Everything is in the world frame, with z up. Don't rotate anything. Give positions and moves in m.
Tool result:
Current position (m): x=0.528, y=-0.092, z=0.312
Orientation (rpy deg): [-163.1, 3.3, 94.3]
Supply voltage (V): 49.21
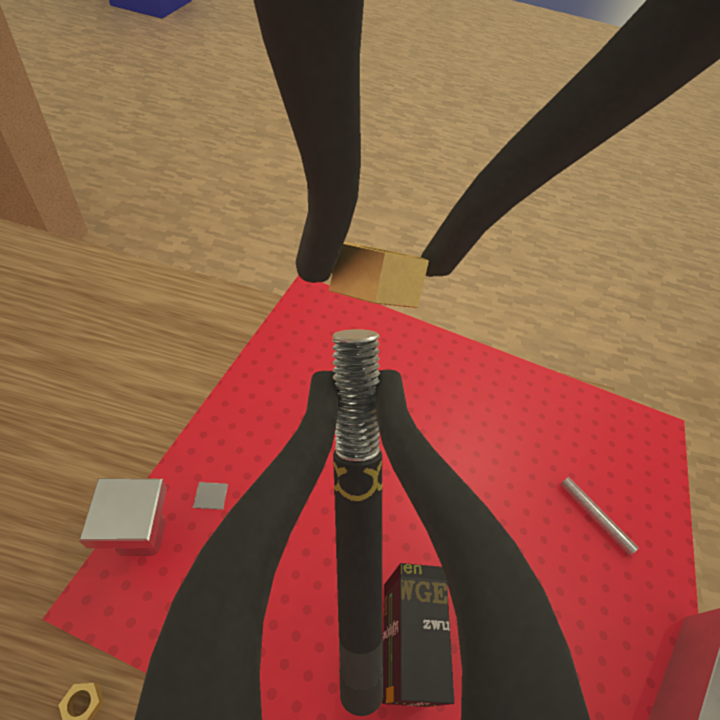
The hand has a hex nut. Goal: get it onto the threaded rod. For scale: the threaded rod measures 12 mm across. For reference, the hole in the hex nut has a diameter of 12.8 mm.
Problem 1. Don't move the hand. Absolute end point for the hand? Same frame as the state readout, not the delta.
x=0.528, y=-0.092, z=0.312
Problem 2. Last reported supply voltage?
49.21 V
